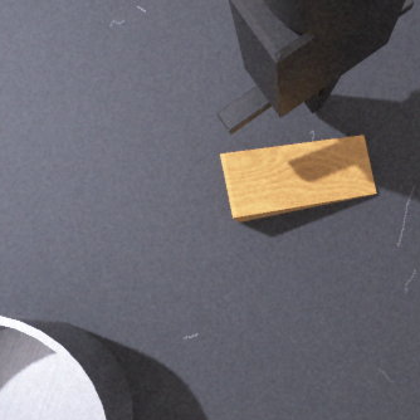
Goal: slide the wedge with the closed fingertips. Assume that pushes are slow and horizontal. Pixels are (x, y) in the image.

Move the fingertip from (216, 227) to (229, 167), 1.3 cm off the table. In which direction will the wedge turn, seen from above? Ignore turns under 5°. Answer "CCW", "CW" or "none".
CW
